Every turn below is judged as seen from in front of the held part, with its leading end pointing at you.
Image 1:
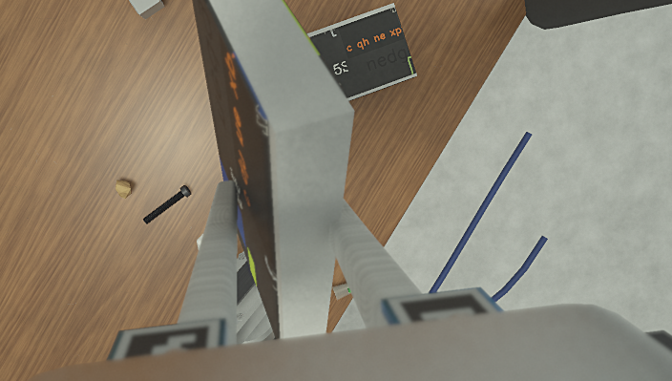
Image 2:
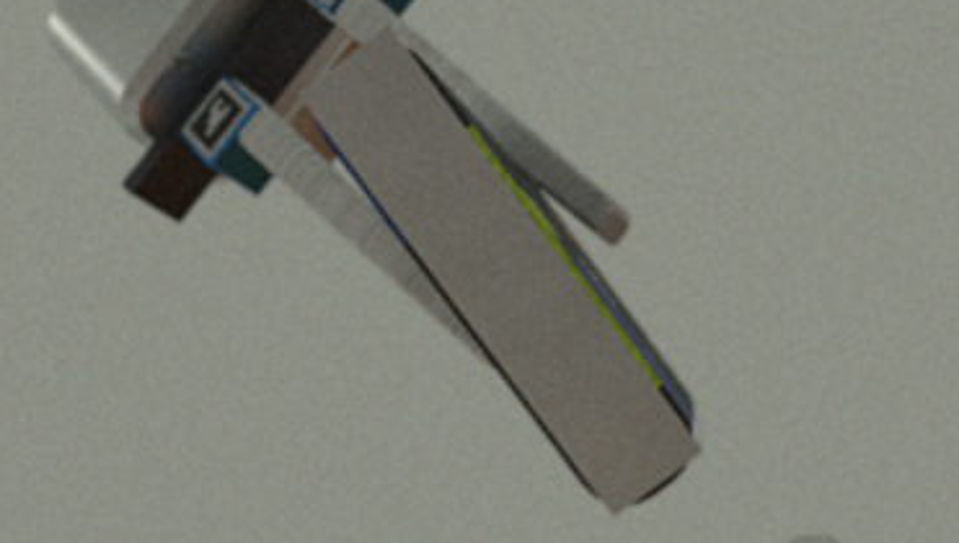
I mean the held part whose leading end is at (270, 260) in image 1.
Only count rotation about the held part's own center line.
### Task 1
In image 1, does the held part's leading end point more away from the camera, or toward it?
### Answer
away
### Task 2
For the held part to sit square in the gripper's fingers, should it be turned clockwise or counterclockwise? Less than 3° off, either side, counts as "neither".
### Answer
counterclockwise
